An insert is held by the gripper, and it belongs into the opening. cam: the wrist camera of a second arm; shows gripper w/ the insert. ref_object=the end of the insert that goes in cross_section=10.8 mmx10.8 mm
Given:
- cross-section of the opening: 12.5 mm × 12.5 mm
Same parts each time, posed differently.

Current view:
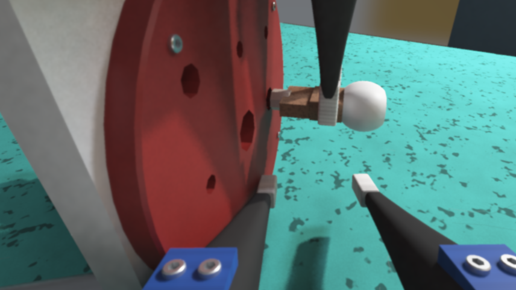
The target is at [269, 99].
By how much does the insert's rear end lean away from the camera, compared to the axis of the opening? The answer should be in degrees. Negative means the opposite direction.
0

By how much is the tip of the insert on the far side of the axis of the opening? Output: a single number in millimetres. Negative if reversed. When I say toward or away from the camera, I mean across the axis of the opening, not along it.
0.0

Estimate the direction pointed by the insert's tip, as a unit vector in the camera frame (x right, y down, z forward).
[-0.98, -0.09, 0.16]

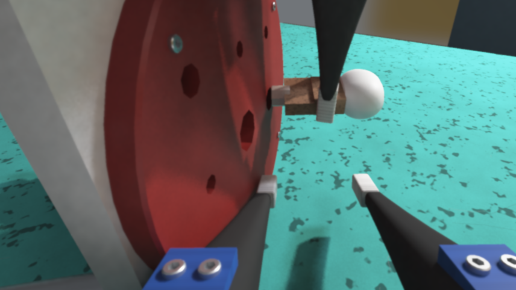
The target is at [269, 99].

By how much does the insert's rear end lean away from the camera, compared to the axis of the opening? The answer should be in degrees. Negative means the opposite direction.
+12

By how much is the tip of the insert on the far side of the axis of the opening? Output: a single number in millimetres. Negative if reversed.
-0.6

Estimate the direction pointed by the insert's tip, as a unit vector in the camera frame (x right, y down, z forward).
[-1.00, 0.03, -0.05]

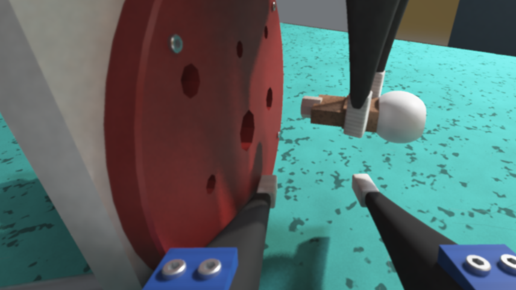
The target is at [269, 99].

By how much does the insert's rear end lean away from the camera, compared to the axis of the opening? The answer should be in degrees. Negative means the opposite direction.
-3

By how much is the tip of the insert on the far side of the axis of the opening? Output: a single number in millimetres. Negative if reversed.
-2.3

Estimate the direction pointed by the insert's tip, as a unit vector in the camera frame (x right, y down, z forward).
[-0.97, -0.12, 0.22]

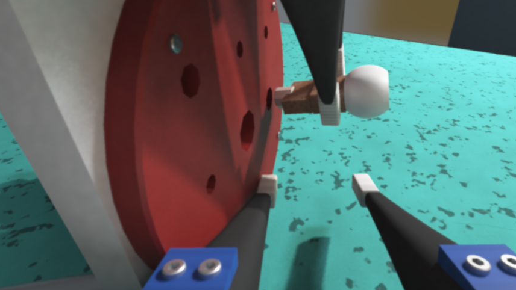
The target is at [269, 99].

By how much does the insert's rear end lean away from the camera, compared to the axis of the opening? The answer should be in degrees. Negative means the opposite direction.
-8

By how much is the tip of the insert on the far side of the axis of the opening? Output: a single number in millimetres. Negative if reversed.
+2.5

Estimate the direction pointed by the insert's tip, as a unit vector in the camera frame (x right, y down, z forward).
[-0.95, 0.04, 0.31]

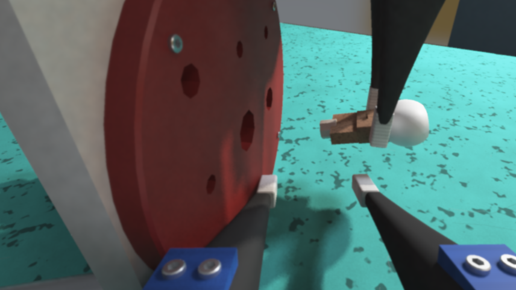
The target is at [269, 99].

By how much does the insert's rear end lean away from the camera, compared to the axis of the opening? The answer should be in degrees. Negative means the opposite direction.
-6

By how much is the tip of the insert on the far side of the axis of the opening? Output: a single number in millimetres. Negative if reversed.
+22.1

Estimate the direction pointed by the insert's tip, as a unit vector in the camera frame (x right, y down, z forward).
[-0.96, 0.09, 0.26]

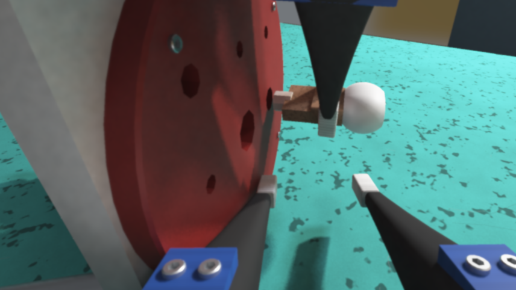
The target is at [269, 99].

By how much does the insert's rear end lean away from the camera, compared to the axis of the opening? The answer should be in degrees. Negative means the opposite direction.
0

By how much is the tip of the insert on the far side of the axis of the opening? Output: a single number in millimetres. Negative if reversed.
+4.5

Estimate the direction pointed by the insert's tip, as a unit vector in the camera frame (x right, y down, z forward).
[-0.98, -0.09, 0.16]

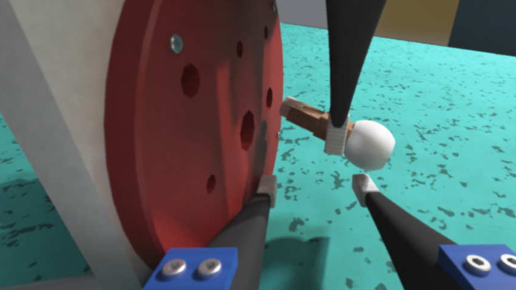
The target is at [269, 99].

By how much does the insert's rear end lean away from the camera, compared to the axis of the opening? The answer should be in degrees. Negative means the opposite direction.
-4

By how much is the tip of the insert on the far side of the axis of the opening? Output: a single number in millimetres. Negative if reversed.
-2.0

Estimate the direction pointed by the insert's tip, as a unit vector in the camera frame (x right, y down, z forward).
[-0.89, -0.42, 0.19]
